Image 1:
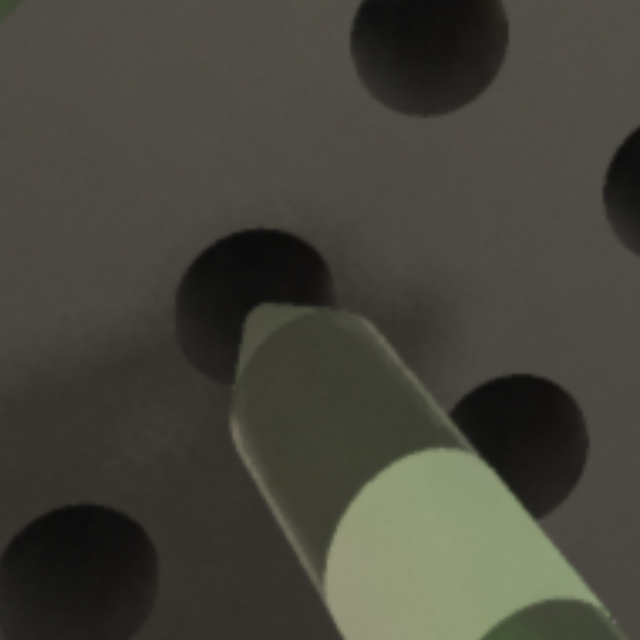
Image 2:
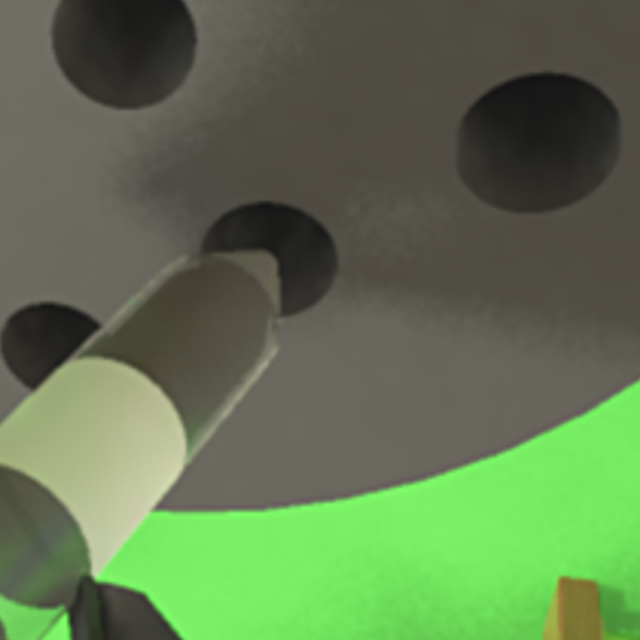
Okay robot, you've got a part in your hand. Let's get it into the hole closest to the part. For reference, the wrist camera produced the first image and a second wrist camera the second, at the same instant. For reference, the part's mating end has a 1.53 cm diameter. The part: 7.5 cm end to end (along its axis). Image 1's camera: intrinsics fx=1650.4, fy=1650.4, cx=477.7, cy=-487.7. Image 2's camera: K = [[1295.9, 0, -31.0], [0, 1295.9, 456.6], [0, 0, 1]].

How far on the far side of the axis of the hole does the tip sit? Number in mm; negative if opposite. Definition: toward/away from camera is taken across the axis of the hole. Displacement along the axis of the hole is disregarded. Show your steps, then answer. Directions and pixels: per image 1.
Image 1: tip at [263, 323], hole at [255, 307]
Image 2: tip at [261, 265], hole at [267, 261]
Let g be the gap along the axis, d the offset away from image 1's camera, and s the offset to the right in image 1
s ≈ 0.6 mm
In image 1 it looks 1.5 mm out along the axis: 0.47 g + 0.88 d = 1.5
In image 2 it looks 0.6 mm out along the axis: 0.55 g - 0.82 d - 0.14 s = 0.6
Solving: g = 2.1 mm, d = 0.6 mm
Final answer: 0.6
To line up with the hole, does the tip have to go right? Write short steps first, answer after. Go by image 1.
Tip at [263, 323], hole at [255, 307]
Gap along the axis ≈ 2.1 mm
Pushed straight in, it lands at [262, 312]
Its miss has a component of 6.5 px right
Scale that way ≈ 10.45 px/mm
Offset = 6.5 / 10.45 = 0.6 mm
Final answer: No
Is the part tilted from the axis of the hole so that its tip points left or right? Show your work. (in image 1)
Tip at [263, 323]
30 mm back along its center line: [384, 499]
If it were straight, that would be at [283, 525]
The difference has a component of 103.6 px right
At about 12.8 px/mm, that's 103.6 / 12.8 = 8.1 mm
Its tail end leans asin(8.1 / 30) = 16° that way, so its tip points left
Final answer: Left
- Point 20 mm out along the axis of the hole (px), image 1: [266, 429]
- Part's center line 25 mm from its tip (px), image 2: [166, 369]
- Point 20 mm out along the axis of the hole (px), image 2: [241, 365]
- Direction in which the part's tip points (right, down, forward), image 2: [0.54, -0.52, 0.66]
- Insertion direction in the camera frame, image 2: [0.30, -0.65, 0.70]
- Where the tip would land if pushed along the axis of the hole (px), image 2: [264, 256]
